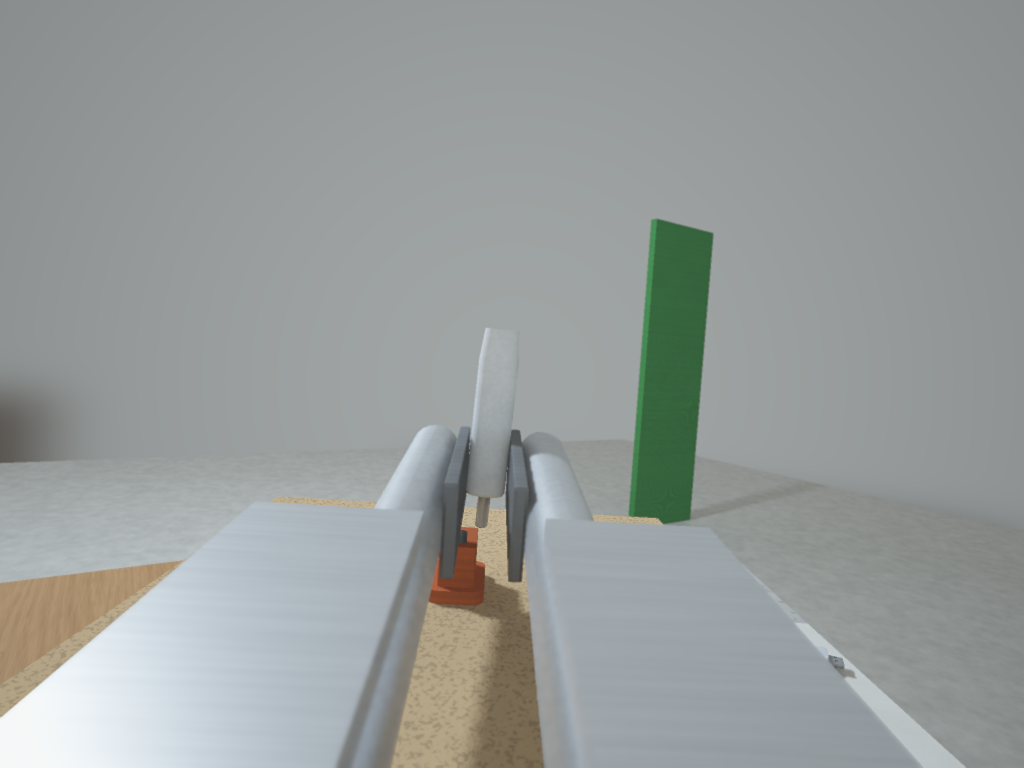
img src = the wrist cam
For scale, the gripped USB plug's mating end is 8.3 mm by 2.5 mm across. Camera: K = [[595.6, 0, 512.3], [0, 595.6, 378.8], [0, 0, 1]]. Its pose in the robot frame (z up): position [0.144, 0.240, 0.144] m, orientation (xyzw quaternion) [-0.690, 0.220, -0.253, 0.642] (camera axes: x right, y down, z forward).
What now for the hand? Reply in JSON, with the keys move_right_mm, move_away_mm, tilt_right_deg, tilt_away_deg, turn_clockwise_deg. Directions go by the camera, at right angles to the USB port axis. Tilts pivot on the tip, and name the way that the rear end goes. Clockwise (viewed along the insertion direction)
{"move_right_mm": -4.2, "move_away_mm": 0.1, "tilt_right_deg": -2, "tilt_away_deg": 1, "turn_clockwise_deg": 0}
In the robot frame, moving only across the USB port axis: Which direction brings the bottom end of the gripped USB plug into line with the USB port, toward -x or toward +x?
-x
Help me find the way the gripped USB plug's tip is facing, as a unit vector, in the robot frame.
[-0.02, 0.05, -1.00]
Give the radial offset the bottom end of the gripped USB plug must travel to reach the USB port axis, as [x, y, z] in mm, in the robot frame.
[-3.3, 2.6, 0.0]
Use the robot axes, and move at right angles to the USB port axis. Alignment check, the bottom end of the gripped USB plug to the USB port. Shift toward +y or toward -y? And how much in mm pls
2.6 mm +y
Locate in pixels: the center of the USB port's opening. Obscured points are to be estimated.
(459, 536)
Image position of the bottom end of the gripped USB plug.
(481, 521)
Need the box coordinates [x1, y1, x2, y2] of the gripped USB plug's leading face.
[474, 515, 487, 528]
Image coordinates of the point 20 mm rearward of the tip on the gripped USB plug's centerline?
(491, 425)
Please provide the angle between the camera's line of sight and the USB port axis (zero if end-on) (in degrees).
72
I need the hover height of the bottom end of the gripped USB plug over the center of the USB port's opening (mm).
3.3
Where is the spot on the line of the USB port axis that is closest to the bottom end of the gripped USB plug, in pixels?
(460, 520)
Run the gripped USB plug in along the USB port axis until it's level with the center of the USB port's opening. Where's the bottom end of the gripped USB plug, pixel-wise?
(480, 537)
